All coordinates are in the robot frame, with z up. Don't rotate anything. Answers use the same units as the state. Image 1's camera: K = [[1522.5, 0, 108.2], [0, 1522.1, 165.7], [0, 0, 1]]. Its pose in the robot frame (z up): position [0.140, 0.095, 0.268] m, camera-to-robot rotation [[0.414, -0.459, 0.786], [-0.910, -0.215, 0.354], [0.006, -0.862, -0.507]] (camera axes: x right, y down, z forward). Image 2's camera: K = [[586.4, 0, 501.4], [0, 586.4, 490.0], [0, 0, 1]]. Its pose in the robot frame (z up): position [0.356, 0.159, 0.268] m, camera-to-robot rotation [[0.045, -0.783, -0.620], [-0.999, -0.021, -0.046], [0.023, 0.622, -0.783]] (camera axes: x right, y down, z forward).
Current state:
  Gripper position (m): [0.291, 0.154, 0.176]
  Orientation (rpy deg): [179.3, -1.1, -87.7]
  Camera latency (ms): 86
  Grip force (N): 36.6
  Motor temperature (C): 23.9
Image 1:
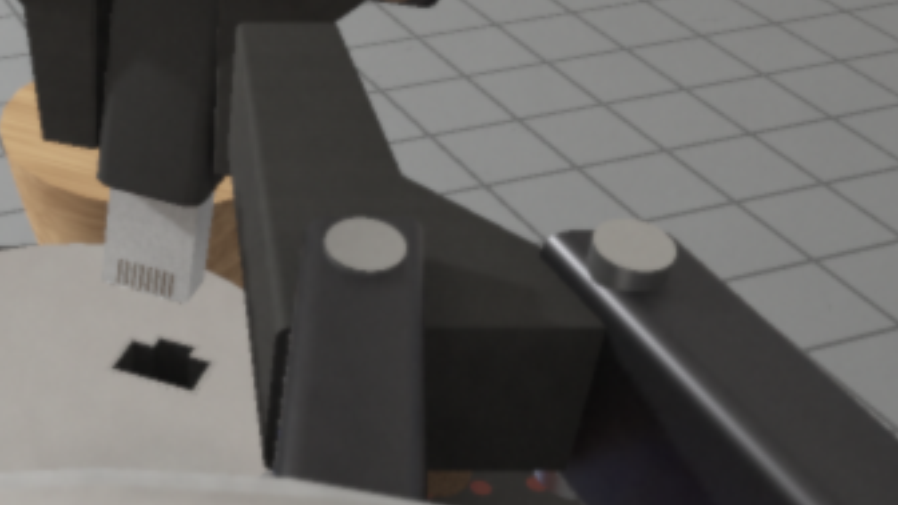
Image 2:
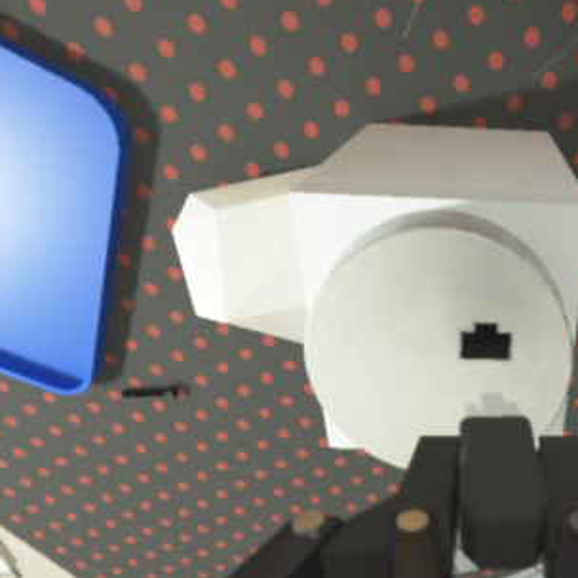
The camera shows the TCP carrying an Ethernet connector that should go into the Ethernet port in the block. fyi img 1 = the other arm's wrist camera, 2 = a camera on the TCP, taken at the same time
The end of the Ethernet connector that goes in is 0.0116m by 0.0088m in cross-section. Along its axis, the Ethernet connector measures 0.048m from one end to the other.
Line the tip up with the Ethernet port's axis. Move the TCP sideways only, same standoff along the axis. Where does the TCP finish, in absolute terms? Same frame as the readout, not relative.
[0.299, 0.155, 0.176]

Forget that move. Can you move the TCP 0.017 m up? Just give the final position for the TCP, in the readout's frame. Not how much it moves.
[0.291, 0.154, 0.193]
